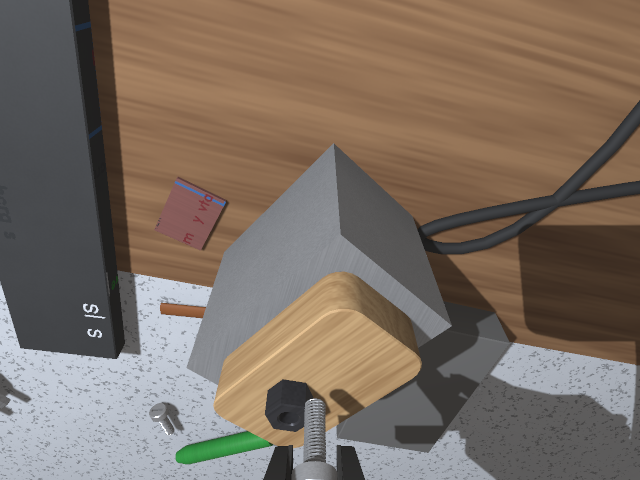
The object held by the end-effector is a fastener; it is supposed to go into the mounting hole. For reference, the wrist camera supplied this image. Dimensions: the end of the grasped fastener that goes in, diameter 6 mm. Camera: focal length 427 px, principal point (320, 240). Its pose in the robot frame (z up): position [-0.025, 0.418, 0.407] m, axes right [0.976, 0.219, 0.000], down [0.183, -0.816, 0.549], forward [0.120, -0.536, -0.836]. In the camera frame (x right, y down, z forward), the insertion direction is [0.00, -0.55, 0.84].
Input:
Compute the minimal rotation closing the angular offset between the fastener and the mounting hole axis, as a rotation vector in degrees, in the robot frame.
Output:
[0, 0, 0]
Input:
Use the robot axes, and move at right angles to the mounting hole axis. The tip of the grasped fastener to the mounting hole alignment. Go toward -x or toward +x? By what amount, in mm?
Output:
5.8 mm -x
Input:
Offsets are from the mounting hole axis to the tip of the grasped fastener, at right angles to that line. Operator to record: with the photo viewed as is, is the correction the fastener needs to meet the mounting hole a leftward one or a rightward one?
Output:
Leftward
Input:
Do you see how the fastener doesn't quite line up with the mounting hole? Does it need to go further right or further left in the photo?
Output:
It needs to go further left.
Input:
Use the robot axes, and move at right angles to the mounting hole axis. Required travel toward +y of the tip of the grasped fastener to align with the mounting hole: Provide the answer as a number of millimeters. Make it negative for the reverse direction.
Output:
-10.5
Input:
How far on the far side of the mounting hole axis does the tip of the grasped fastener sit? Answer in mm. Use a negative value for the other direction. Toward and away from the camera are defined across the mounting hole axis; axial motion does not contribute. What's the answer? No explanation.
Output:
-9.4
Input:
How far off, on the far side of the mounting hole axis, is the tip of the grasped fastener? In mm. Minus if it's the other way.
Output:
-9.4
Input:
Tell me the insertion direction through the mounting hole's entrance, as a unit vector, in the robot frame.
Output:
[0.00, 0.00, -1.00]
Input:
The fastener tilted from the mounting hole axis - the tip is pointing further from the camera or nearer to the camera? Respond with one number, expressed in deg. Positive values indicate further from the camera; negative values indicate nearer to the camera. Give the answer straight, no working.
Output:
0
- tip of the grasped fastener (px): (315, 404)
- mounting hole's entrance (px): (288, 419)
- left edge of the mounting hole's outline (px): (278, 418)
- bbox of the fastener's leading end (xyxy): [305, 398, 325, 410]
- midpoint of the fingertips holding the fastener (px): (314, 452)
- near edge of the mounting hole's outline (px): (288, 412)
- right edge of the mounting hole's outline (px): (299, 419)
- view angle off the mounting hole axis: 56°
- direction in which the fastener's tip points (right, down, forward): [0.00, -0.55, 0.83]
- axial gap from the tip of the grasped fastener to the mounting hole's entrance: 1.4 mm
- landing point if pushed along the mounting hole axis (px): (315, 400)
